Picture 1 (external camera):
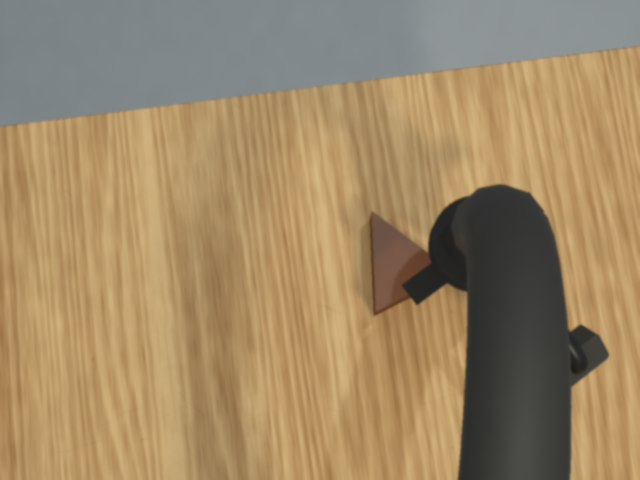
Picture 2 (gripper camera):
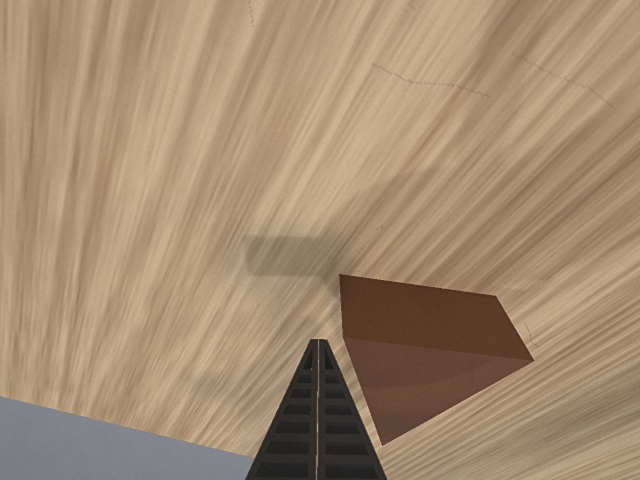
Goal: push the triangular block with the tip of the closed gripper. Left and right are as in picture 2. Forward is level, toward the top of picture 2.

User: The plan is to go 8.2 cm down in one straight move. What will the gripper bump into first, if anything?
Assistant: The triangular block
